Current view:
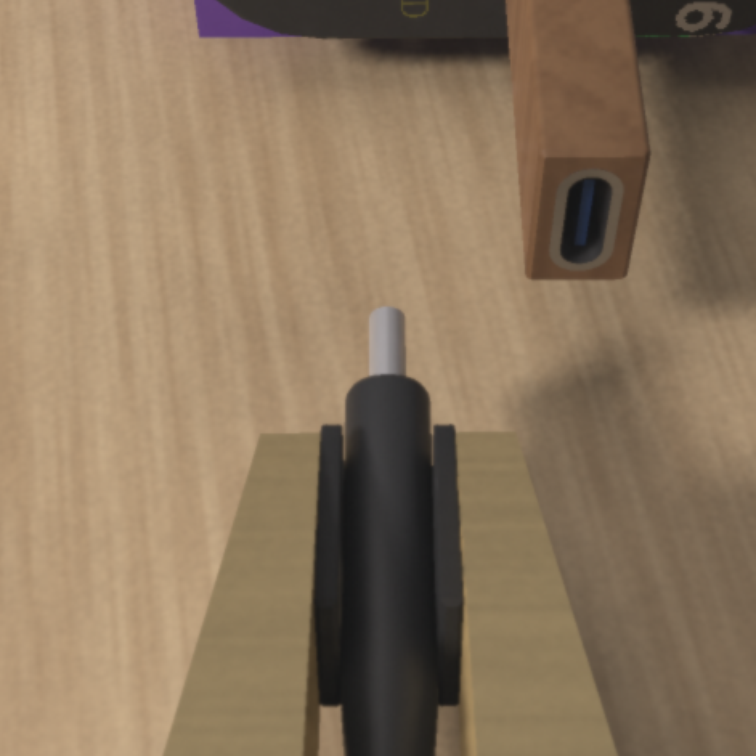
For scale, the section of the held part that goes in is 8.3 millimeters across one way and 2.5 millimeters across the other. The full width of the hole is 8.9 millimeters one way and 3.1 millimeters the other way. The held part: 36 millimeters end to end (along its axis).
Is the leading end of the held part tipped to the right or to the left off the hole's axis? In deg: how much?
left, 0.1 deg

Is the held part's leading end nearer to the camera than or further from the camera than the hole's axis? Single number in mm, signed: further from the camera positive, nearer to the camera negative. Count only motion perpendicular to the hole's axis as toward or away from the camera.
3.9
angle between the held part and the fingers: 12.5 deg
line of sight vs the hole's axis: 47.7 deg
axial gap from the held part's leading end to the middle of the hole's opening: 6.6 mm
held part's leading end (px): [387, 341]
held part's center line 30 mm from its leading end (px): [389, 732]
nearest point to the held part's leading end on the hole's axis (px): [592, 293]
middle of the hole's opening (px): [585, 221]
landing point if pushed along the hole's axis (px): [387, 270]

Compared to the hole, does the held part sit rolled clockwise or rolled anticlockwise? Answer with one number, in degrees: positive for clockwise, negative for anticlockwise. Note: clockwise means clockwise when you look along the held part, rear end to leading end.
0.0

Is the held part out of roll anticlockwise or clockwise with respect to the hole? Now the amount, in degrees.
0.0 deg
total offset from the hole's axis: 15.0 mm
